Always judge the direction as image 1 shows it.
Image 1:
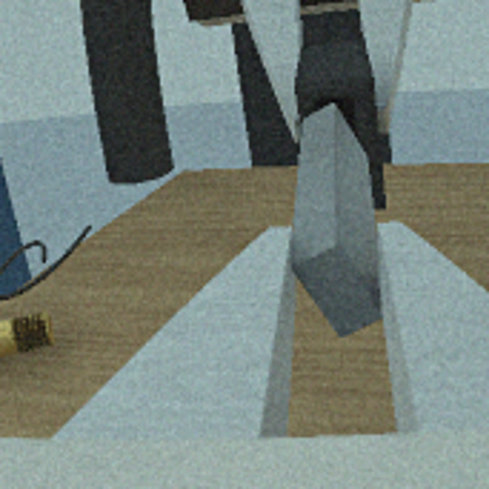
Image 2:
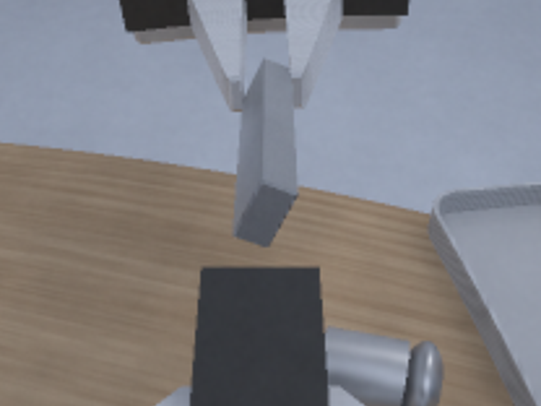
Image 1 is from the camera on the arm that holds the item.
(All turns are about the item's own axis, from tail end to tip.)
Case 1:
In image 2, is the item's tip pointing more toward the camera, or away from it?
Toward
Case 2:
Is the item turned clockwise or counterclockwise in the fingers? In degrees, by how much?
28° counterclockwise
